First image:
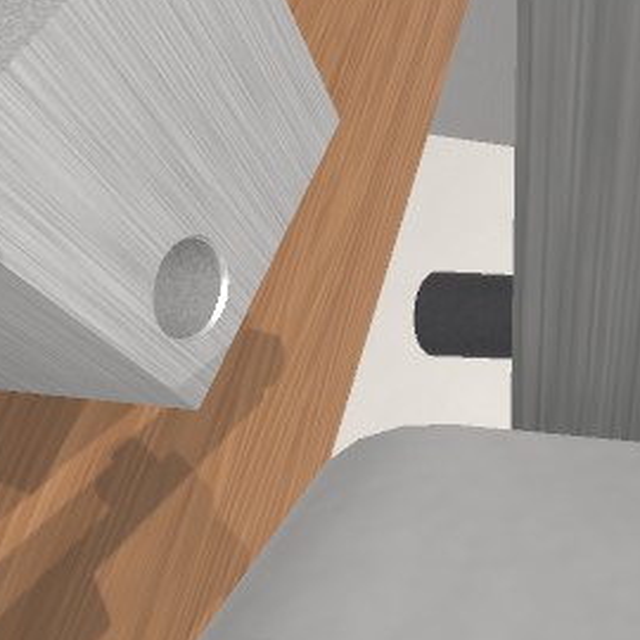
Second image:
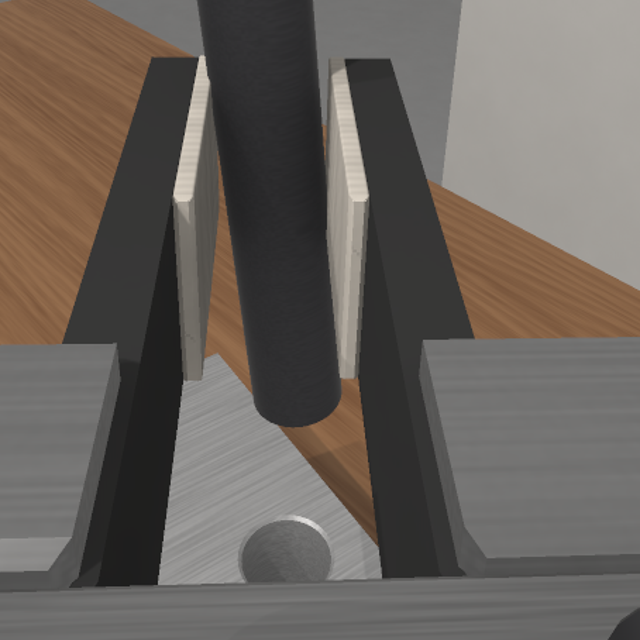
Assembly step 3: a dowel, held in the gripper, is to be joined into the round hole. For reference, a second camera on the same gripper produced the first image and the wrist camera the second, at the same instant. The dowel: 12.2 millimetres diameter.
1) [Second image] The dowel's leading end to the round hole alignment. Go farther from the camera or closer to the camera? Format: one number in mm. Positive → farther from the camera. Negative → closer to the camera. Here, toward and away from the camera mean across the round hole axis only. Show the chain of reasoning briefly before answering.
The second image: tip at [297, 396], round hole at [286, 556]
The first image: tip at [429, 313], round hole at [193, 289]
Let g be the gap along the axis, d the offset away from the second image's camera, and s the offset to the right in the second image
s ≈ 1.2 mm
In the second image it looks 19.9 mm out along the axis: 0.58 g + 0.81 d - 0.01 s = 19.9
In the first image it looks 26.7 mm out along the axis: 0.85 g + 0.46 d + 0.26 s = 26.7
Solving: g = 29.0 mm, d = 3.8 mm
=> -3.8
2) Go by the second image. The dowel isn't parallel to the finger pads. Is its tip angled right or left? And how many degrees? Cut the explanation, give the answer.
5° right
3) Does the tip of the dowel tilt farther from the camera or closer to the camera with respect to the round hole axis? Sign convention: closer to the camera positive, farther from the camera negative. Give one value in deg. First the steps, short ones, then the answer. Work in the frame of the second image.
Tip at [297, 396]
50 mm back along its center line: [262, 68]
If it were straight, that would be at [305, 65]
The difference has a component of 1.8 px closer to the camera
At about 3.72 px/mm, that's 1.8 / 3.72 = 0.5 mm
Its rear end leans asin(0.5 / 50) = 1° that way, so its tip points farther from the camera
=> -1
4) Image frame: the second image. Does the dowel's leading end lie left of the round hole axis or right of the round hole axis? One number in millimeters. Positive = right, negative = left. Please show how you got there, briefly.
Tip at [297, 396], round hole at [286, 556]
Gap along the axis ≈ 29.2 mm
Pushed straight in, it lands at [294, 536]
Its miss has a component of 8.0 px right
Scale that way ≈ 6.57 px/mm
Offset = 8.0 / 6.57 = 1.2 mm
=> +1.2
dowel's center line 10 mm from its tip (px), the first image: [500, 316]
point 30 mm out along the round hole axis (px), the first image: [426, 317]
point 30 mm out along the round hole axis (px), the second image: [288, 411]
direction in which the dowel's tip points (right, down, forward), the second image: [0.06, 0.87, 0.49]
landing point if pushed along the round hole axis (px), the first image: [211, 286]
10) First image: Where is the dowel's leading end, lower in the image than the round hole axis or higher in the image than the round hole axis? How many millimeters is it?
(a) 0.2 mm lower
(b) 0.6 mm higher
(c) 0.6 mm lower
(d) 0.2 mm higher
b
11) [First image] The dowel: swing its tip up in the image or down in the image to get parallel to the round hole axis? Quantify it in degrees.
4° up
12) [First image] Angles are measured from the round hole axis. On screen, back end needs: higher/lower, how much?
Lower, 4°
